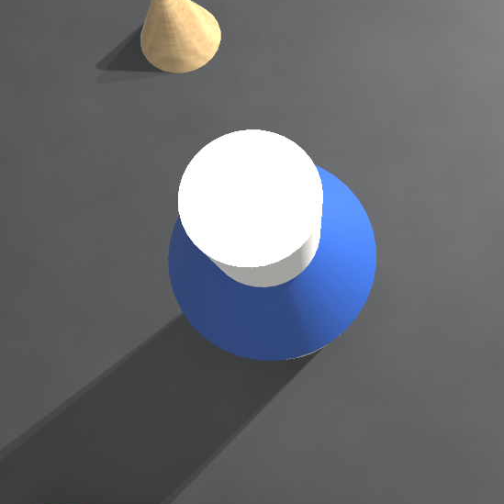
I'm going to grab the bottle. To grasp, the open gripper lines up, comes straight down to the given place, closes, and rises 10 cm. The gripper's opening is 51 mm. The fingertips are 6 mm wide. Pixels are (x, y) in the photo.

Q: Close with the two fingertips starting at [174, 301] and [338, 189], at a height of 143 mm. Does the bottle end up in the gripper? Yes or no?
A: Yes
